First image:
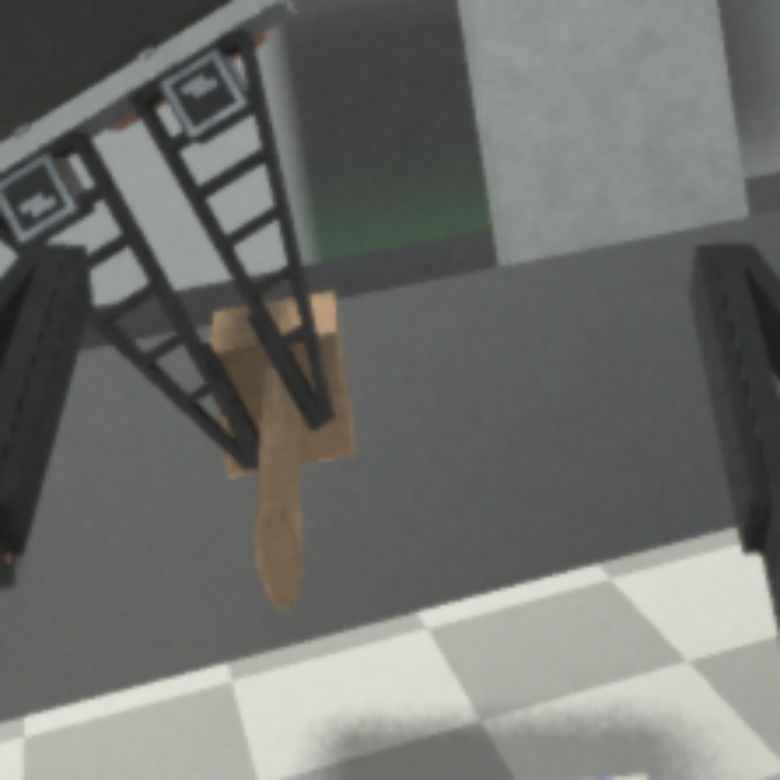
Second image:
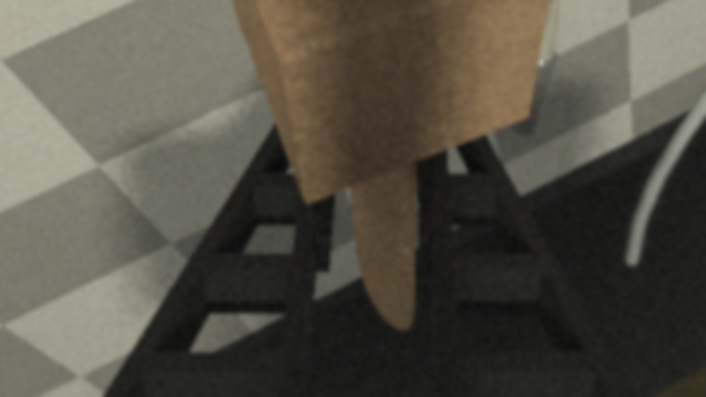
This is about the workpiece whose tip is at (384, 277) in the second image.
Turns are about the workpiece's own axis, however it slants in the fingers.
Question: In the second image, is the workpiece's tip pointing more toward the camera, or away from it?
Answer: away
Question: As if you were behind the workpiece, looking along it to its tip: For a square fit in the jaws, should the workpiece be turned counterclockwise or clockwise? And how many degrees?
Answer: clockwise, 22.9°
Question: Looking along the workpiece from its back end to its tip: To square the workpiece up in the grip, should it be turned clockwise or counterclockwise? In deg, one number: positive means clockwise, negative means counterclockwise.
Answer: +22.9
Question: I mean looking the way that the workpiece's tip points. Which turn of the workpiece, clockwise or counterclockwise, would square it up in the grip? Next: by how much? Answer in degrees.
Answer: clockwise, 22.9°
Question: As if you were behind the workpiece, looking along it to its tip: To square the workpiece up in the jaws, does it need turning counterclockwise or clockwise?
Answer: clockwise
